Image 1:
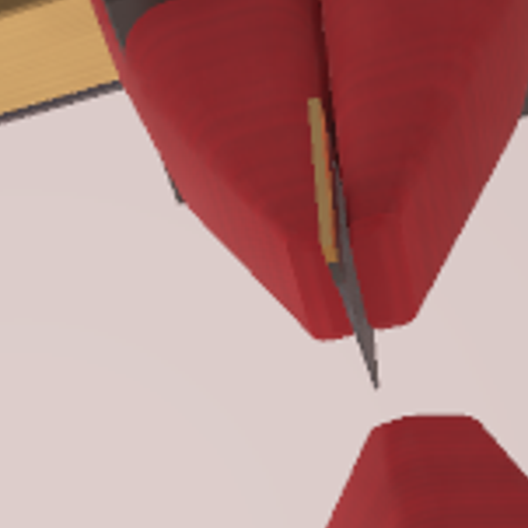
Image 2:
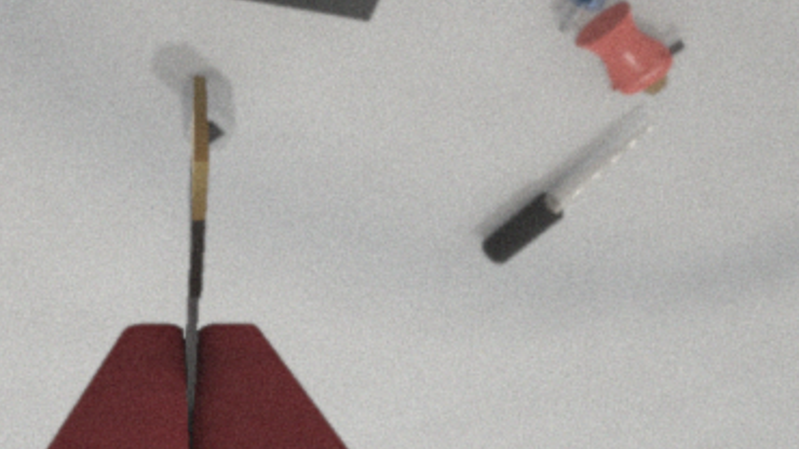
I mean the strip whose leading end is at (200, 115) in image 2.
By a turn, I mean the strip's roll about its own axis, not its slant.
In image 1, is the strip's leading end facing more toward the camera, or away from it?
toward

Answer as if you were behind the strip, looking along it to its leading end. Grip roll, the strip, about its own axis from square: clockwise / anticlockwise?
anticlockwise

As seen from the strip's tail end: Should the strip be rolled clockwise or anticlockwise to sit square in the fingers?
clockwise
